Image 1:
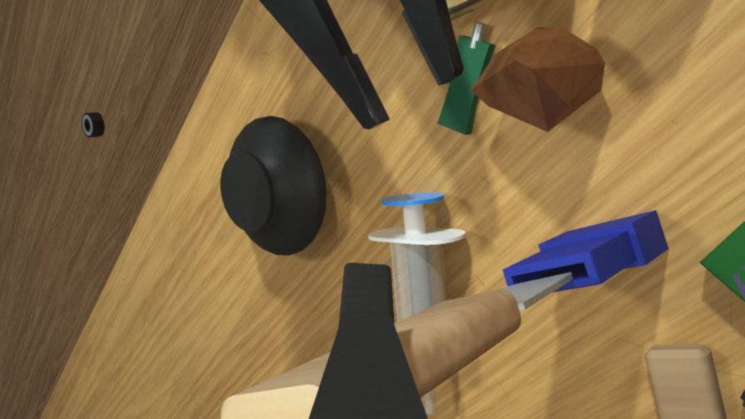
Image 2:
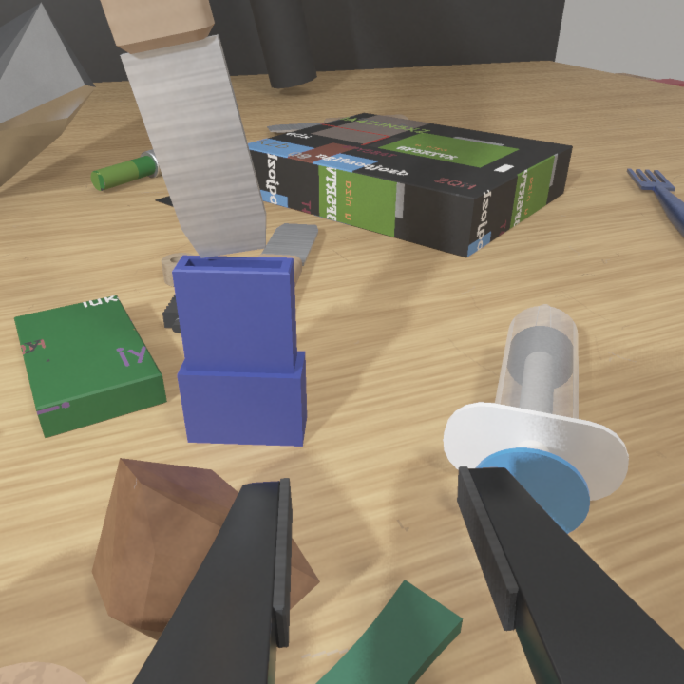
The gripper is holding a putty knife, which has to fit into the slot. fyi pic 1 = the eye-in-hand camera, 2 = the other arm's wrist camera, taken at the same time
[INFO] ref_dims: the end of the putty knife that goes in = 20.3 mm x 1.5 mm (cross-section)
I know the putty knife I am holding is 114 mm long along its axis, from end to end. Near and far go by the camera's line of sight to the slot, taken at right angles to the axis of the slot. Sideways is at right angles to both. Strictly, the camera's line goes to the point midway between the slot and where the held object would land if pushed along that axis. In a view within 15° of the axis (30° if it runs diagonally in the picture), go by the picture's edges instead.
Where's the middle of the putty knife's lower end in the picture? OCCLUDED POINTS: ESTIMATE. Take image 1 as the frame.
x=543, y=279
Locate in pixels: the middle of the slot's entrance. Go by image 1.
x=548, y=276
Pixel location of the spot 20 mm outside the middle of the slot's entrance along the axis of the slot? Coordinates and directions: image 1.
x=513, y=296
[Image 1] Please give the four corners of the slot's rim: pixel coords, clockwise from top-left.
x=511, y=276, x=583, y=261, x=588, y=277, x=515, y=290
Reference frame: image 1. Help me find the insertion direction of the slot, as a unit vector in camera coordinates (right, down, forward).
[0.66, -0.17, 0.74]
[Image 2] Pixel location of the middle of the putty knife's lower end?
x=233, y=252
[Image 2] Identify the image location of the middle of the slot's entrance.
x=234, y=263
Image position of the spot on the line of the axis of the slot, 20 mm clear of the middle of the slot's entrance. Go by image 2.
x=226, y=181
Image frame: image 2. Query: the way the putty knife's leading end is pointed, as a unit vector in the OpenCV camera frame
[0.18, 0.82, 0.55]
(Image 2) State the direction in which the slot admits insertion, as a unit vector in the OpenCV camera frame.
[-0.01, 0.85, 0.52]
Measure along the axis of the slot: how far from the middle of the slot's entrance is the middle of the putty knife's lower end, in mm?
2.8 mm
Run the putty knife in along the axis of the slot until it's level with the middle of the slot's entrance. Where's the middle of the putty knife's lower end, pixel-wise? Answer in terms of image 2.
x=234, y=263
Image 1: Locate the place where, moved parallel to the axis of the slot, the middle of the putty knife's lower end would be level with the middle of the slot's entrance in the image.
x=548, y=277
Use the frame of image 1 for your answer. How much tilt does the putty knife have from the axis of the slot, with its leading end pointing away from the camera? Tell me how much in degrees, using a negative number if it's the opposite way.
11
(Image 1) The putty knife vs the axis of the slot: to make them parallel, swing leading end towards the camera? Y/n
yes
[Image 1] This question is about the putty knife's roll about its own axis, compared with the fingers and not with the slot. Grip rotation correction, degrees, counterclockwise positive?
-30°
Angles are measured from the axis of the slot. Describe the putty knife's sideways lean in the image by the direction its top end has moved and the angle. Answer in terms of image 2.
Left, 11°
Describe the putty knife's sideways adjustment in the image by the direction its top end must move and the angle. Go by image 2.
Right, 11°
